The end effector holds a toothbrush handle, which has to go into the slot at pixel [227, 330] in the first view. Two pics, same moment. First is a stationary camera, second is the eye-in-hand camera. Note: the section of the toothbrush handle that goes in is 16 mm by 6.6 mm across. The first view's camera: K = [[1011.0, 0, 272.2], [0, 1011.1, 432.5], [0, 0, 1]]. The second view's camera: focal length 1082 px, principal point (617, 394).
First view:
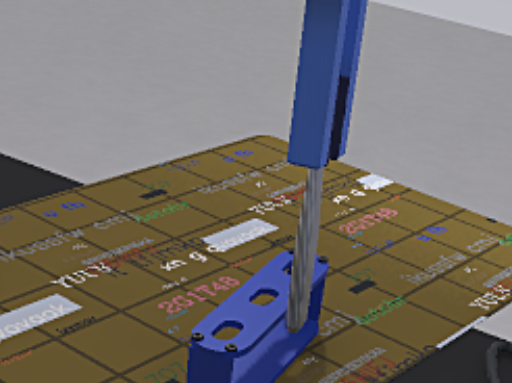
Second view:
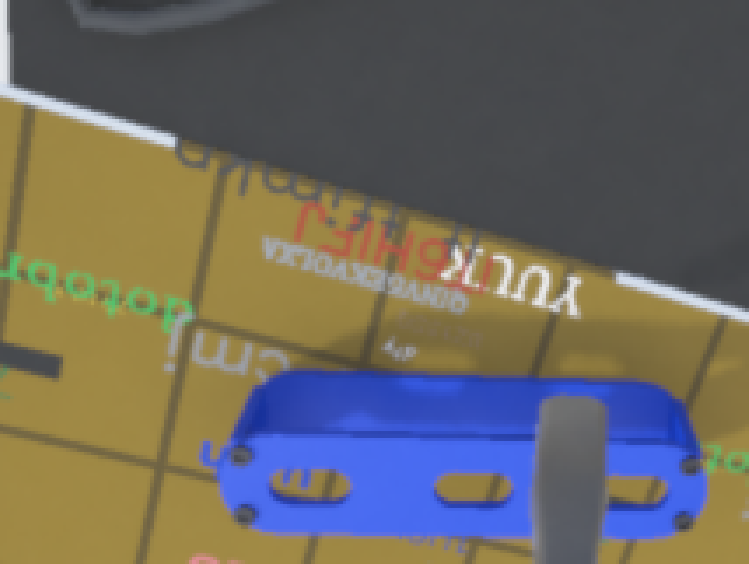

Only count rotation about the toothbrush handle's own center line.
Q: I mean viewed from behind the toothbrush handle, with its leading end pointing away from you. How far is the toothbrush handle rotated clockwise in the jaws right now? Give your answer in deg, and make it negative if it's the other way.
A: 0.0
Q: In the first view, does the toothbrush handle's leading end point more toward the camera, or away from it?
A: Away
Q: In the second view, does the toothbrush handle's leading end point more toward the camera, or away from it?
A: Away
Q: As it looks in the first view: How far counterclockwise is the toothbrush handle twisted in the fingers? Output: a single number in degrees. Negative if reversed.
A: 0.0
